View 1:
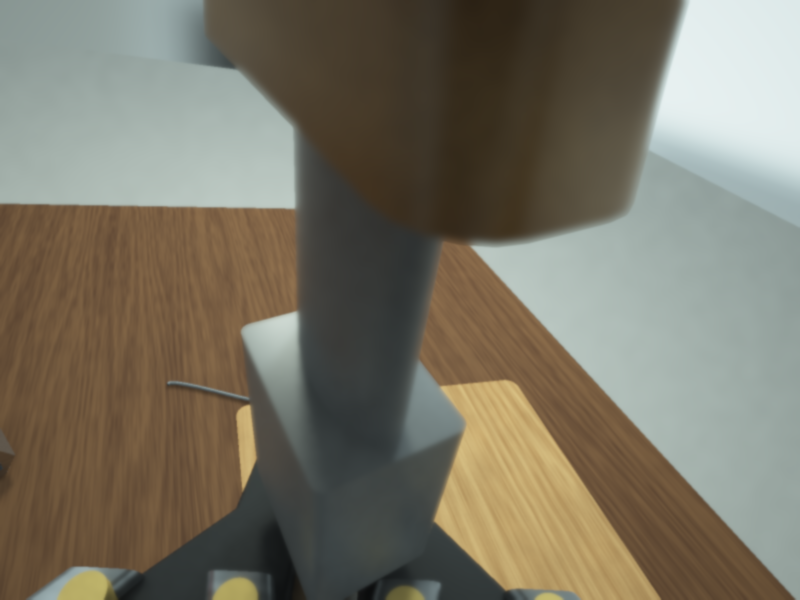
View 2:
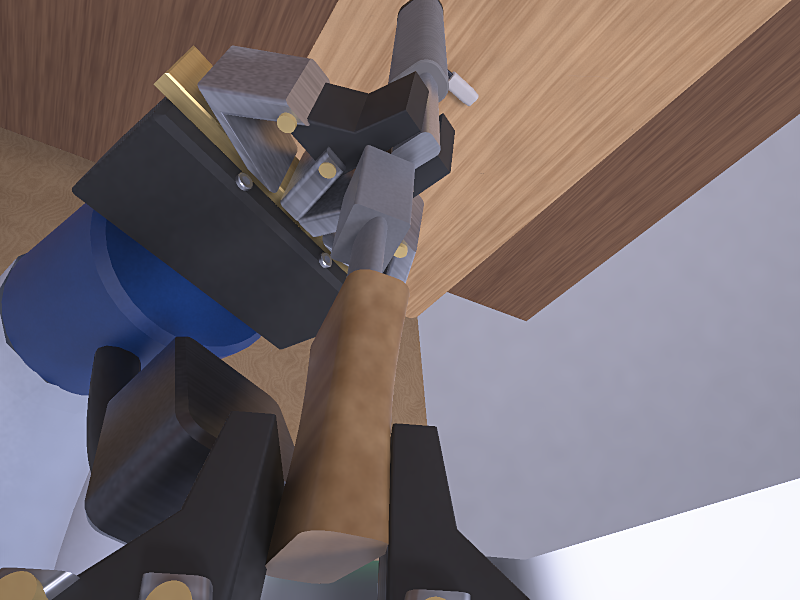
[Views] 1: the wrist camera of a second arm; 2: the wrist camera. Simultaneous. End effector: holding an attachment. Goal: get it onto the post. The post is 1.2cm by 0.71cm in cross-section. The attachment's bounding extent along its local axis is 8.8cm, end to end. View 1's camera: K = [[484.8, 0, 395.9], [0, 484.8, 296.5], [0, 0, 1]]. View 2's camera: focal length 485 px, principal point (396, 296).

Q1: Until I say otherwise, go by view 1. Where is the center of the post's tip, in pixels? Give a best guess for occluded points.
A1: (343, 432)
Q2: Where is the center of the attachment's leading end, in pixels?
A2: (337, 506)
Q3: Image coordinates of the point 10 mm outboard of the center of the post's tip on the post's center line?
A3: (343, 380)
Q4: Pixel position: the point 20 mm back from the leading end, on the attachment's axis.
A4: (345, 393)
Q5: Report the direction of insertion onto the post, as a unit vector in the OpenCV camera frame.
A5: [-0.07, 0.81, 0.58]
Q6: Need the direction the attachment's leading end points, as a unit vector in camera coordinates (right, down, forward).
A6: [-0.11, 0.77, 0.63]
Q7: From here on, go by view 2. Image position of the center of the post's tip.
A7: (415, 153)
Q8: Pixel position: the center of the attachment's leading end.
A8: (378, 181)
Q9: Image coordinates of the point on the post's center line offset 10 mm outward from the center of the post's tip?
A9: (414, 174)
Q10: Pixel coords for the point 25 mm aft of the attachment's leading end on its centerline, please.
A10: (367, 249)
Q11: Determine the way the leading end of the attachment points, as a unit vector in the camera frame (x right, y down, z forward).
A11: [0.07, -0.75, 0.65]
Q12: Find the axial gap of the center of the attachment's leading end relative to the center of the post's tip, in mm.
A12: 1.6
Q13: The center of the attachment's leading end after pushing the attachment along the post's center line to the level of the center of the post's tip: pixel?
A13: (378, 178)
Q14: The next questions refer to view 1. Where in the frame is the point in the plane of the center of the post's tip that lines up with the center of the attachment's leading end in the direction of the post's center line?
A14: (337, 514)
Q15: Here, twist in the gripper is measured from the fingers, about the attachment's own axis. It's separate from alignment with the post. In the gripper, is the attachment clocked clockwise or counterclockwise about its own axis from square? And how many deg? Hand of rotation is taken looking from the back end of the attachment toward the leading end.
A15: 18.1 deg clockwise
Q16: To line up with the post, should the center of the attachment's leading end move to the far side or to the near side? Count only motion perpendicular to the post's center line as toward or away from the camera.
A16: far side
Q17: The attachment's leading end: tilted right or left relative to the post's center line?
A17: left
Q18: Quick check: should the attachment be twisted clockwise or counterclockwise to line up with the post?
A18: clockwise
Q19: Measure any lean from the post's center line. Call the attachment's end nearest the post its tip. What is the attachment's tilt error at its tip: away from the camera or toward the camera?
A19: The tip is off by 4.1° away from the camera.
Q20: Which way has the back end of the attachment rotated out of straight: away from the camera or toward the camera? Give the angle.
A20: Toward the camera, 4.1°
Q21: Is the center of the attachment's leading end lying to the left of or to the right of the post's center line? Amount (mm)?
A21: 0.8 mm left
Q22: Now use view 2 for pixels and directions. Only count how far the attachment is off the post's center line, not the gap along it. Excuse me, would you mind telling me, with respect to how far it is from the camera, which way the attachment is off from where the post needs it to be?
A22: Too far from the camera
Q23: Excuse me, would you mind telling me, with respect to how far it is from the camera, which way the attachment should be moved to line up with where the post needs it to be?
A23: Nearer the camera
